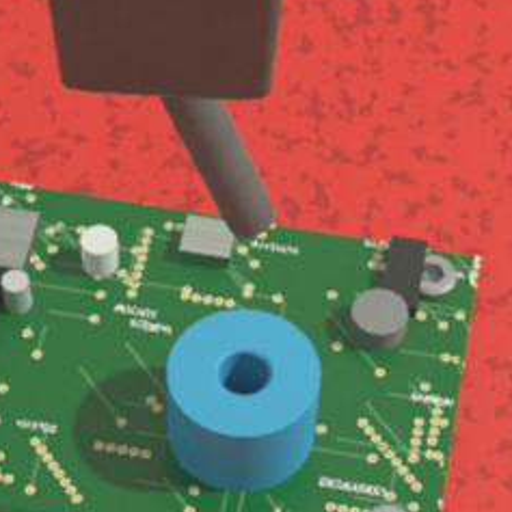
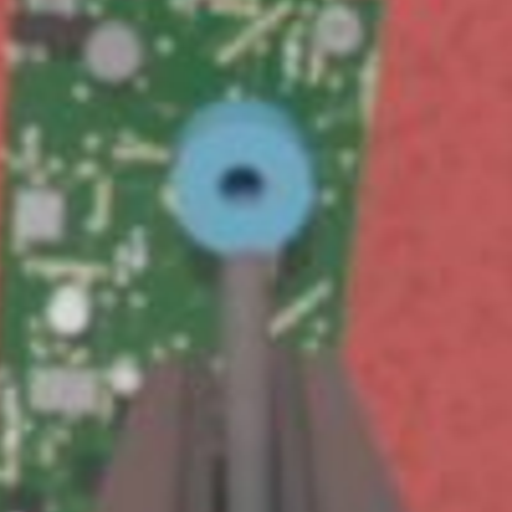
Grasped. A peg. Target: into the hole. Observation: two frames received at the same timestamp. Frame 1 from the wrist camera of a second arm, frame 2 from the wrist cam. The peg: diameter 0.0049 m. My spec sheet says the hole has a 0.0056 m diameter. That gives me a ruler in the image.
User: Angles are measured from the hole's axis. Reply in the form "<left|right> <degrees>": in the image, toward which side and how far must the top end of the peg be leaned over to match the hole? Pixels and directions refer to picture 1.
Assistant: right 21
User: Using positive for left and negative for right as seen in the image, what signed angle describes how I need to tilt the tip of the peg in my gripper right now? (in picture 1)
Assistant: 21°
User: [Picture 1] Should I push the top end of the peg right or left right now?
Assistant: Right
